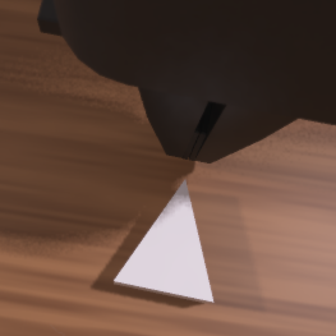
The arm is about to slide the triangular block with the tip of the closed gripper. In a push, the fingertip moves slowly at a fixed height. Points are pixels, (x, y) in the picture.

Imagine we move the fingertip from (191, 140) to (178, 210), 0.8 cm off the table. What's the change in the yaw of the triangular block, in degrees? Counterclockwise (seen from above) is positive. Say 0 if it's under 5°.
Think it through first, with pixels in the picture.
In the picture, it goes mostly down.
The center of mass is at (168, 255).
The push's line passes through the center of mass.
Pushing down, through the center of mass, slides it with almost no turn.
Answer: 0
